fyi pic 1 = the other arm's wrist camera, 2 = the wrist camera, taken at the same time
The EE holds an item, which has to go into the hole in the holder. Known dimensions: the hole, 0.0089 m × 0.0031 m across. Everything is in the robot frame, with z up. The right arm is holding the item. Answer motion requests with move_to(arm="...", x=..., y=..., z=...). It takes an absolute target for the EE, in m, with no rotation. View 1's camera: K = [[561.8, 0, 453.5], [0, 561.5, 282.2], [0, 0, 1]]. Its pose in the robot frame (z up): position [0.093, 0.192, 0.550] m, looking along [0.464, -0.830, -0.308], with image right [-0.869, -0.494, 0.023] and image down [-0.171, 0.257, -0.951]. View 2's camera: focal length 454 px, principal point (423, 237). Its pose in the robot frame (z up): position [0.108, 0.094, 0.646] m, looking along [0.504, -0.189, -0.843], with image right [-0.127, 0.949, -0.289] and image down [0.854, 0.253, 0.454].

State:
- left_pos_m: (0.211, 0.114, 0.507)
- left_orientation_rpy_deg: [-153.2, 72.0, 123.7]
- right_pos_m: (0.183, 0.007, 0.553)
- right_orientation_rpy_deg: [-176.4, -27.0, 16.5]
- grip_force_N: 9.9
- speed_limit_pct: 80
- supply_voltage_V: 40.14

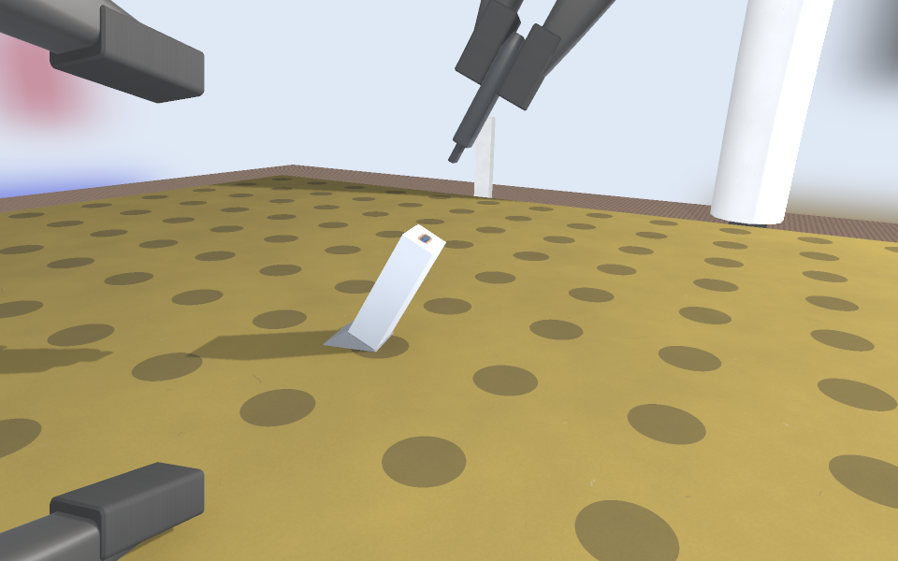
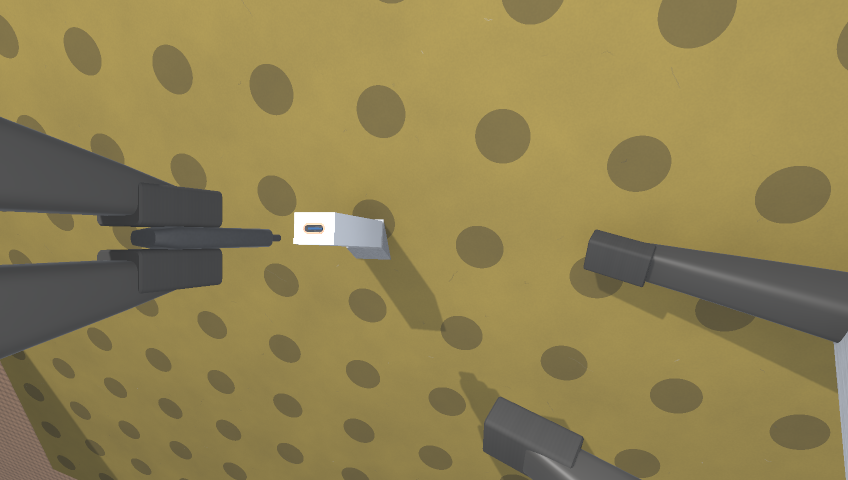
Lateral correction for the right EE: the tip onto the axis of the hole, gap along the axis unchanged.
move_to(arm="right", x=0.180, y=0.003, z=0.551)
